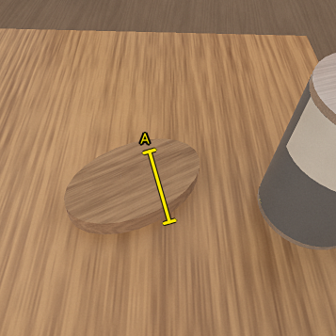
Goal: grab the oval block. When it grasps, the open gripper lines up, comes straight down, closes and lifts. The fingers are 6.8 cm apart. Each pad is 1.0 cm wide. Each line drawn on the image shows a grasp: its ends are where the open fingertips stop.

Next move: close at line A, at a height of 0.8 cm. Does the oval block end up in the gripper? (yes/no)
no
